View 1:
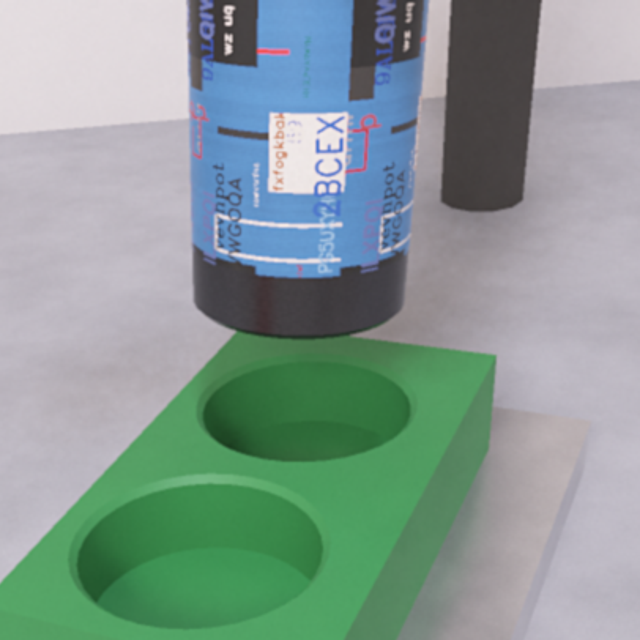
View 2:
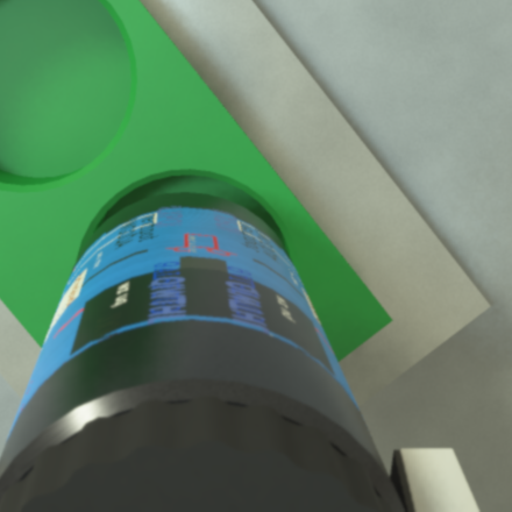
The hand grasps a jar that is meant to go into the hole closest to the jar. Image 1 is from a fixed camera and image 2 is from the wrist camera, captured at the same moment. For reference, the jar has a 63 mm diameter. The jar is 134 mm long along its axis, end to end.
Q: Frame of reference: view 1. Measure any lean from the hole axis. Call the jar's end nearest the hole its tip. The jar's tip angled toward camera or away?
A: toward

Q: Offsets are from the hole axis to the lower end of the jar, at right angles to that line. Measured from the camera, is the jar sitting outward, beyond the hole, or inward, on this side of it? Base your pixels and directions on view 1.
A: Inward

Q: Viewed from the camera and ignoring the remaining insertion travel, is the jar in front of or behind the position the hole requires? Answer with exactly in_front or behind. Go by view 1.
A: in_front

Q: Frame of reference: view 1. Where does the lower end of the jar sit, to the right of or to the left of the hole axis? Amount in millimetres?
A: Left, 1.4 mm

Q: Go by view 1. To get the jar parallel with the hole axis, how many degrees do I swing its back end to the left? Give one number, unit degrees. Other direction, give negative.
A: 3
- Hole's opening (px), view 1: (305, 403)
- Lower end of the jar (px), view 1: (298, 303)
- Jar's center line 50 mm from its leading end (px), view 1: (303, 127)
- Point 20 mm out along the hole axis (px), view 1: (304, 346)
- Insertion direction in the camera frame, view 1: [0.07, 0.80, 0.60]
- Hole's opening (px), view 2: (187, 281)
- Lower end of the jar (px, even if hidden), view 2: (184, 303)
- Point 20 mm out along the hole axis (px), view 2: (185, 296)
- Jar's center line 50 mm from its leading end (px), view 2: (186, 380)
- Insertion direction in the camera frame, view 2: [0.00, -0.10, 0.99]
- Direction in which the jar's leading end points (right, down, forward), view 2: [-0.04, -0.19, 0.98]
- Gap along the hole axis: 34.5 mm
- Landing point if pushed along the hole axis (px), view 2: (187, 276)
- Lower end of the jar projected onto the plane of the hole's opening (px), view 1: (301, 404)
